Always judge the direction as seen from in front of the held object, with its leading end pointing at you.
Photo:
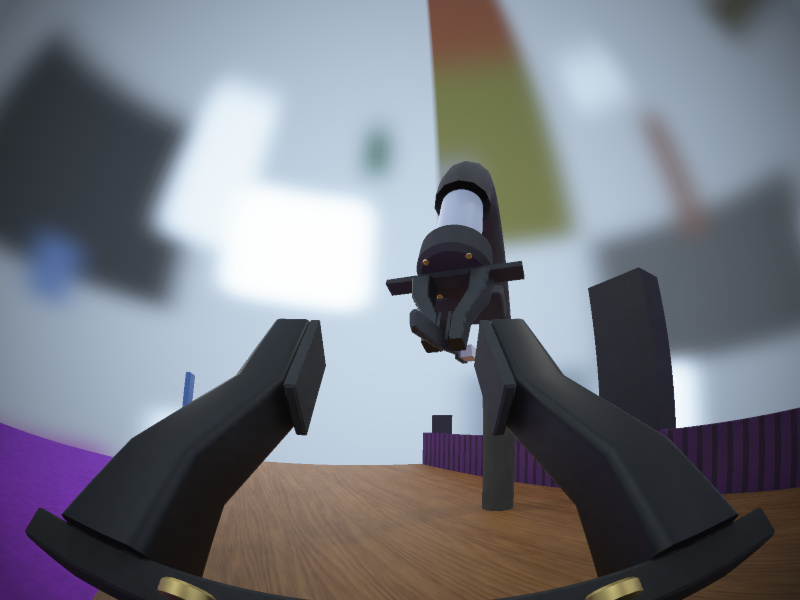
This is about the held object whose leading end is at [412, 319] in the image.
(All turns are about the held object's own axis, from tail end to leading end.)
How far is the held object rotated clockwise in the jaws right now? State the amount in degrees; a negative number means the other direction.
-4
